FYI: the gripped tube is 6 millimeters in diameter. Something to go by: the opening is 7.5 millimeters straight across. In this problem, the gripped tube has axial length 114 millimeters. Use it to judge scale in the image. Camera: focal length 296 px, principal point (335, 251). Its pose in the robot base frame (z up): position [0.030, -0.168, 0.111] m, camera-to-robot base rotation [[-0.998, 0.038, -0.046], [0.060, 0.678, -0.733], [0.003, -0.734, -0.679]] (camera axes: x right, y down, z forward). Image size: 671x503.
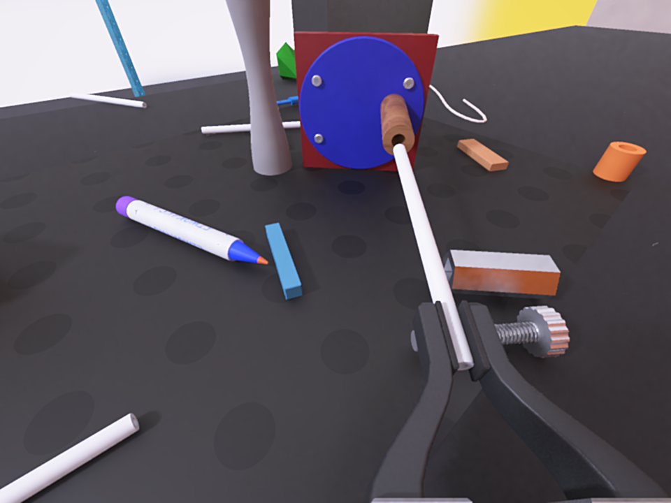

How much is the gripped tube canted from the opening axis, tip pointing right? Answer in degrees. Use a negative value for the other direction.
-4

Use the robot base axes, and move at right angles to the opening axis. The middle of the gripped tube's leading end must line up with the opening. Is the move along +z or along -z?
+z

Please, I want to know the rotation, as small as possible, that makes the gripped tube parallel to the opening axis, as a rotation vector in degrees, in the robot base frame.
[4, -1, -5]

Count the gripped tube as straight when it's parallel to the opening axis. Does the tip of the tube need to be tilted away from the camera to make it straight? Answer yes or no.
yes

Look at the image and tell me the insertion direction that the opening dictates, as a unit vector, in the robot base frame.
[-0.15, -0.99, 0.00]

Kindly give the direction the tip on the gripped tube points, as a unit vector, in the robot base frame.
[-0.06, -1.00, 0.08]

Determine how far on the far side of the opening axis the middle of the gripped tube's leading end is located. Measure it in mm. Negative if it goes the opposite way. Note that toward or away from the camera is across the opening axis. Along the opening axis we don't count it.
+2.3

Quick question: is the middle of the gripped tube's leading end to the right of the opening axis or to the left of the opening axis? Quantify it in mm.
0.4 mm left
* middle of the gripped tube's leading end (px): (399, 149)
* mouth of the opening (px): (398, 140)
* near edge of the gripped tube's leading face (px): (398, 144)
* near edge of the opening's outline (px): (397, 134)
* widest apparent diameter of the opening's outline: 15 px
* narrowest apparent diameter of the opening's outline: 13 px
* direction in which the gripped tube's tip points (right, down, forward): [0.00, -0.73, 0.68]
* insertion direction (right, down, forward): [0.09, -0.68, 0.73]
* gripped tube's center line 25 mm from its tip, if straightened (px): (402, 172)
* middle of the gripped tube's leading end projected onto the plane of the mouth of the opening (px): (398, 145)
